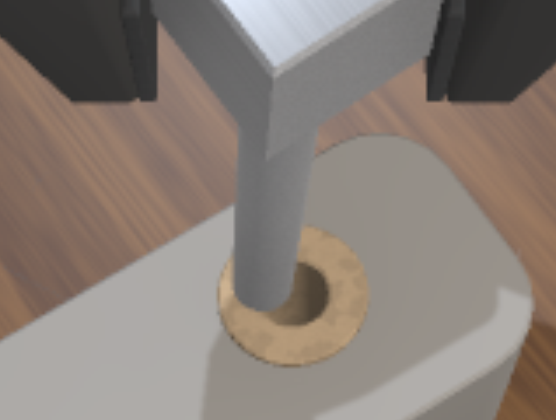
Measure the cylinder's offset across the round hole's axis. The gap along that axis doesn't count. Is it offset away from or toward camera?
Away
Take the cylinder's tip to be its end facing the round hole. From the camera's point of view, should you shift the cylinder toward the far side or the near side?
The near side
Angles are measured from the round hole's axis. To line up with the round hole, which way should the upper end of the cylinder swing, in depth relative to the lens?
Away from the lens
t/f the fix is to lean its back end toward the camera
false
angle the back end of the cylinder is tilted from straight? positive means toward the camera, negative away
+4.5°
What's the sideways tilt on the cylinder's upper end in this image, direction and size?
Right, 4.7°
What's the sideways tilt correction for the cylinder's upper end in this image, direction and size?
Left, 4.7°
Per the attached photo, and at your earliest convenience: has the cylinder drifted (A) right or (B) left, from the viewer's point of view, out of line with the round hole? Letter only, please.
B
